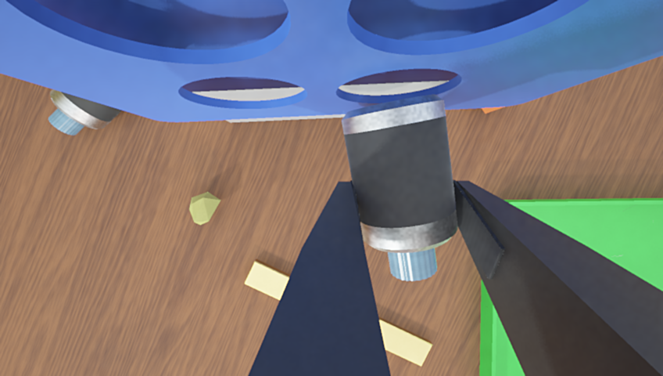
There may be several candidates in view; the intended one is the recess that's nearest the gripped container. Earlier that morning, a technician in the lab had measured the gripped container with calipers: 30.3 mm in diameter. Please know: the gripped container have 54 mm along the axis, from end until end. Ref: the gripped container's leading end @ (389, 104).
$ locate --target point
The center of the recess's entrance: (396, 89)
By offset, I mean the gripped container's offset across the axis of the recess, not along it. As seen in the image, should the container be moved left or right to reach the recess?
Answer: Right

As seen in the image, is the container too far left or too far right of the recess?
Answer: Too far left

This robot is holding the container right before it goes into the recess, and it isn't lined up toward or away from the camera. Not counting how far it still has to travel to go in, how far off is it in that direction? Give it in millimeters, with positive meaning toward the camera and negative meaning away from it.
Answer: -6 mm

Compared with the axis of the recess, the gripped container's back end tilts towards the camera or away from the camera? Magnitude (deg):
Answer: away, 9.0°

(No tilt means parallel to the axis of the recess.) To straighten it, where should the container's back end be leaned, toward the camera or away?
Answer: It should be leaned toward the camera.

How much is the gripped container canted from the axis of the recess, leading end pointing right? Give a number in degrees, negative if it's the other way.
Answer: -5.9

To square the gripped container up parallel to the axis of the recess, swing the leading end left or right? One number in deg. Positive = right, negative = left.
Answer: 5.9
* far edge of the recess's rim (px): (396, 102)
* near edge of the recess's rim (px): (396, 70)
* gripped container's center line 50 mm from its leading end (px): (411, 257)
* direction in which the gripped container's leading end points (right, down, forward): [-0.18, -0.97, -0.19]
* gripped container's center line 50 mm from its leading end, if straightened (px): (396, 267)
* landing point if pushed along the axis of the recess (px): (389, 95)
